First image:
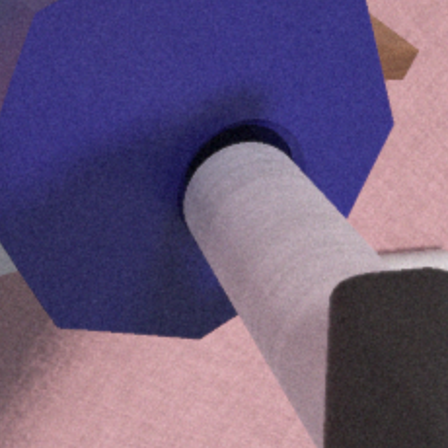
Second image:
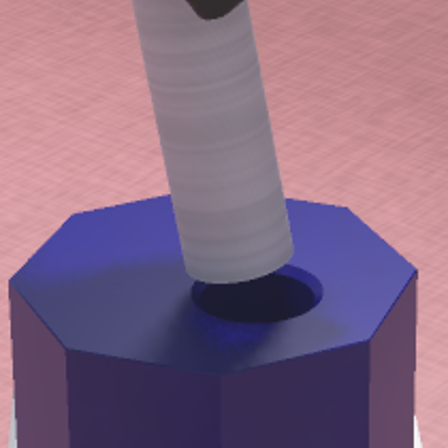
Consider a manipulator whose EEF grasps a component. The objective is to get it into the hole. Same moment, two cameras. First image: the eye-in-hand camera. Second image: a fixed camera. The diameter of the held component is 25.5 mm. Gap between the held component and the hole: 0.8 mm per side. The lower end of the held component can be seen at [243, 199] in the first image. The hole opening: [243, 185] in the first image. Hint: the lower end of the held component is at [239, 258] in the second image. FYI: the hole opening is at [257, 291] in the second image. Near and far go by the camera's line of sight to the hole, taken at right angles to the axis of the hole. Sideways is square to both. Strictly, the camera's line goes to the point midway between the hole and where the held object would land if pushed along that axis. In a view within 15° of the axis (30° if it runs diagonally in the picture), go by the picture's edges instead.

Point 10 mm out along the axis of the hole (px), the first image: [264, 204]
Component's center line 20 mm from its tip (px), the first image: [274, 241]
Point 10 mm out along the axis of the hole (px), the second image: [256, 253]
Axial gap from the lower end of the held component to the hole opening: 8 mm
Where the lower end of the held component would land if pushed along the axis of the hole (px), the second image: [239, 289]
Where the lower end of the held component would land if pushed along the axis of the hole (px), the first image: [226, 184]
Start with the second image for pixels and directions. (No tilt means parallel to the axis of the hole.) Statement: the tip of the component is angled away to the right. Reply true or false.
true
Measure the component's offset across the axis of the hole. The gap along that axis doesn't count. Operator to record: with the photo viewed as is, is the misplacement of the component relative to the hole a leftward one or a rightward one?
Leftward
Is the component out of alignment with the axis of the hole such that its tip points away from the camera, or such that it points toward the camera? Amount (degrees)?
2 degrees toward
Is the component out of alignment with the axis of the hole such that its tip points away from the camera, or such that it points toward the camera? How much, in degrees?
2 degrees toward
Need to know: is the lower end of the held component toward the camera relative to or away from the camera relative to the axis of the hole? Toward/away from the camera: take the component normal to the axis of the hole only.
Away
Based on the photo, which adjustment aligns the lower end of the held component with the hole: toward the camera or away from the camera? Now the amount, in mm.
1 mm toward
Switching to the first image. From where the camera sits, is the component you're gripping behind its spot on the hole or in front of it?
In front
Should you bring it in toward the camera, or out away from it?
Out away from it
